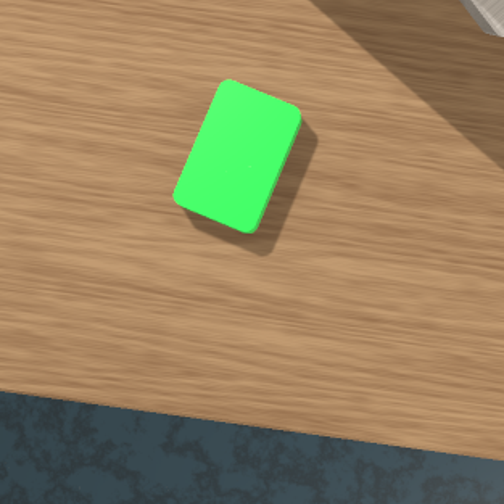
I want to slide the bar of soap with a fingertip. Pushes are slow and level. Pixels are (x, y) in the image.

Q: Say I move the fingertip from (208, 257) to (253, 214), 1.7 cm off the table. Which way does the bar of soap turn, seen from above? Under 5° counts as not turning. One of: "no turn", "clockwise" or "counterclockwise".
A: counterclockwise
